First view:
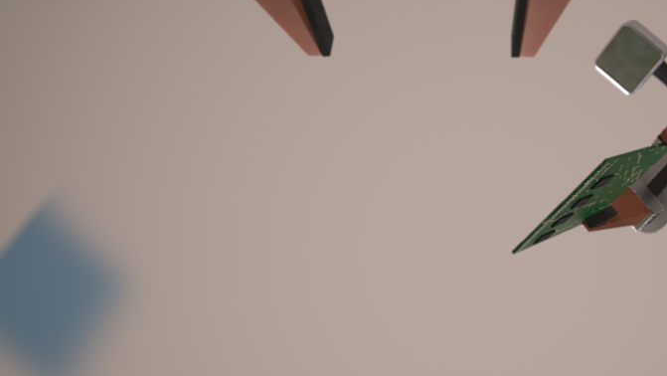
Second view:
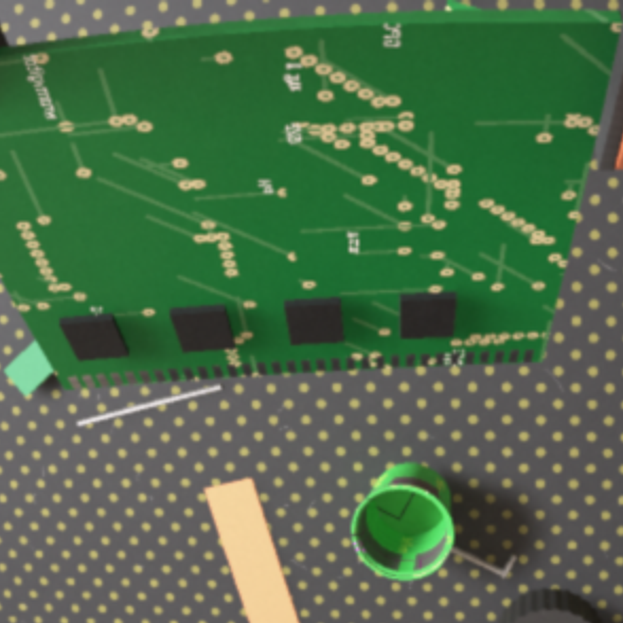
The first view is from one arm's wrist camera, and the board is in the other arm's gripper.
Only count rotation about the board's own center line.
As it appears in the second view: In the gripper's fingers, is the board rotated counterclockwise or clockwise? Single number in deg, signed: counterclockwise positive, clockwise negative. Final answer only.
5

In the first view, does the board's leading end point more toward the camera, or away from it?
Toward
